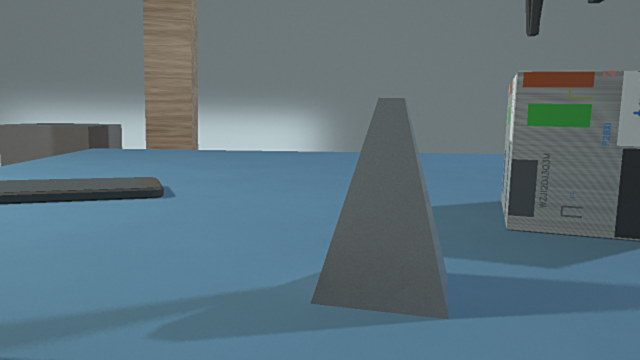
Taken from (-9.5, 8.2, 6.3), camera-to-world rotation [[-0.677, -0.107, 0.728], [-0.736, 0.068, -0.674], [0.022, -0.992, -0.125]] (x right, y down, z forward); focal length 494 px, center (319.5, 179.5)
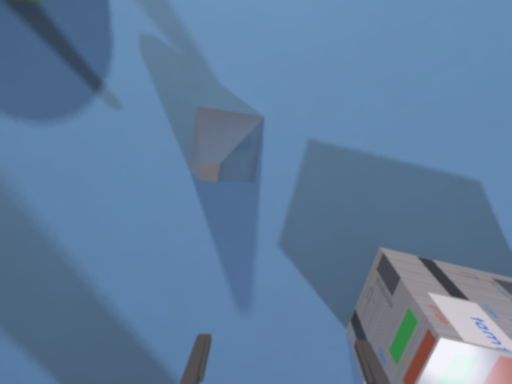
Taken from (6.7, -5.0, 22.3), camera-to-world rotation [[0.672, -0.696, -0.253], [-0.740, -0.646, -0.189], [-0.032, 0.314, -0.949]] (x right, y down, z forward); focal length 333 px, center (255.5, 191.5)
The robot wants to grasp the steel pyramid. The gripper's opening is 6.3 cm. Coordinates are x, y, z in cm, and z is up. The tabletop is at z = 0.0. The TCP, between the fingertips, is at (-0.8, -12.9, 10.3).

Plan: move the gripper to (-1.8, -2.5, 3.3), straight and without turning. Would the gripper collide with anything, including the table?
Yes.
